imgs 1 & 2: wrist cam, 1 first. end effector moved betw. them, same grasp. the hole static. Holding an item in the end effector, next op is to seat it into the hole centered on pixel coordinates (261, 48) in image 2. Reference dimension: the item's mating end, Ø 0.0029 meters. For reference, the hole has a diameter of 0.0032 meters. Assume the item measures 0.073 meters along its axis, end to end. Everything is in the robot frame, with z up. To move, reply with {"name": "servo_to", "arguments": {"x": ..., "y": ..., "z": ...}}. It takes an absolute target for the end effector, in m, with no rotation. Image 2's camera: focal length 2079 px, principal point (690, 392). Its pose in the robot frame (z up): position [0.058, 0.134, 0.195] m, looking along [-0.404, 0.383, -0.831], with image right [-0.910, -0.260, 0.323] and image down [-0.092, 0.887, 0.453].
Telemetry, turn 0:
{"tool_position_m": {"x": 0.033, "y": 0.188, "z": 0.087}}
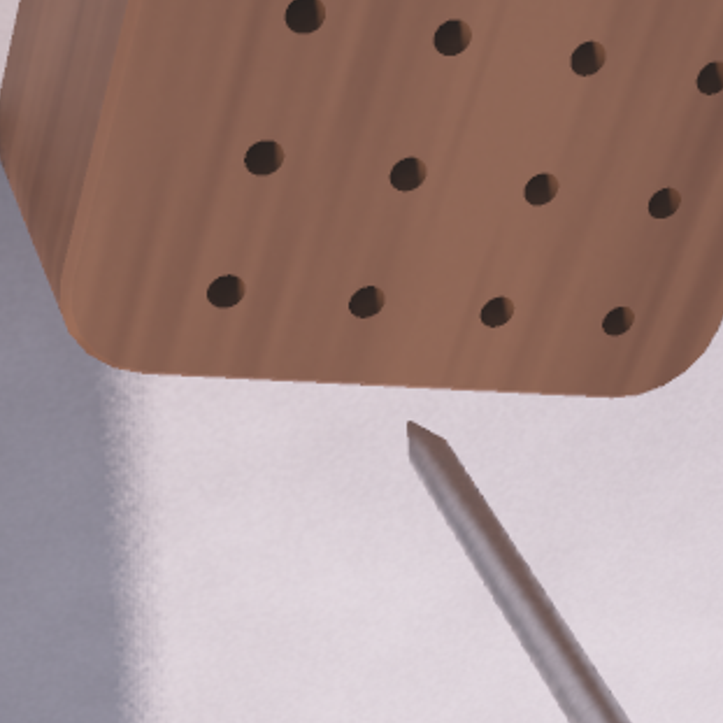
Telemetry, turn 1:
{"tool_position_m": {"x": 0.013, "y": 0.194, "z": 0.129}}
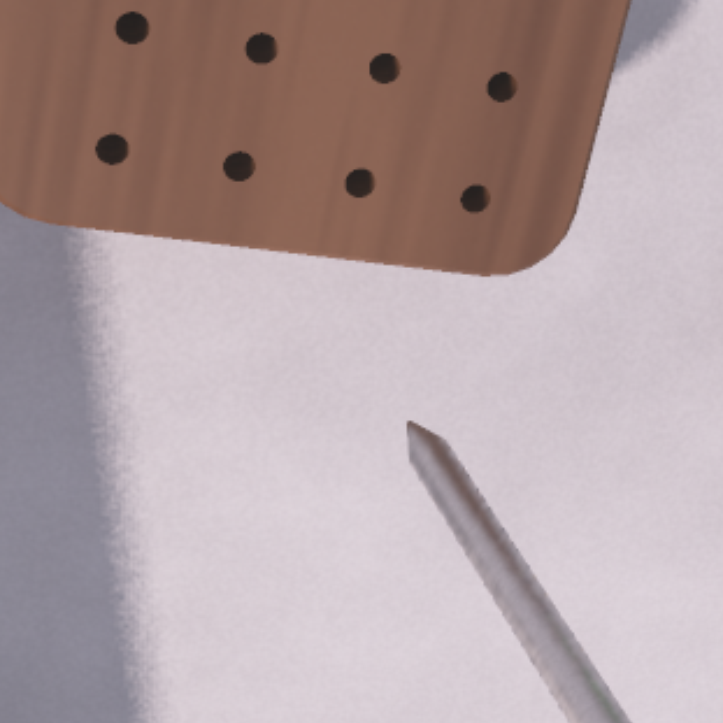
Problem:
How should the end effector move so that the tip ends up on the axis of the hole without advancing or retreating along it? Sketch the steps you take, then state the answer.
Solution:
Now at {"x": 0.013, "y": 0.194, "z": 0.129}
Move by {"x": -0.002, "y": -0.001, "z": 0.000}
x: 0.013 - 0.002 = 0.011
y: 0.194 - 0.001 = 0.193
z: 0.129 + 0.000 = 0.129
Final answer: {"name": "servo_to", "arguments": {"x": 0.011, "y": 0.193, "z": 0.129}}
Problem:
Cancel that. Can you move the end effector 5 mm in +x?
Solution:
{"name": "servo_to", "arguments": {"x": 0.018, "y": 0.194, "z": 0.129}}
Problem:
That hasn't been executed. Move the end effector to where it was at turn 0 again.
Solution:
{"name": "servo_to", "arguments": {"x": 0.033, "y": 0.188, "z": 0.087}}
